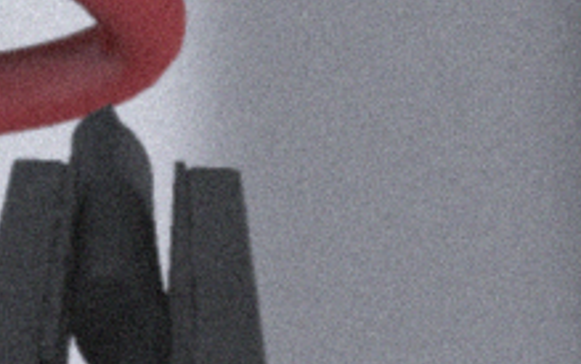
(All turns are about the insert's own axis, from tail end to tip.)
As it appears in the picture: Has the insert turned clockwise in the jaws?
no
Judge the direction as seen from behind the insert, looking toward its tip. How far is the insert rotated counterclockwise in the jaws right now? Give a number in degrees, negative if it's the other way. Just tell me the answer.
29
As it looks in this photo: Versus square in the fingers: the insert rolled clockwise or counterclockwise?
counterclockwise
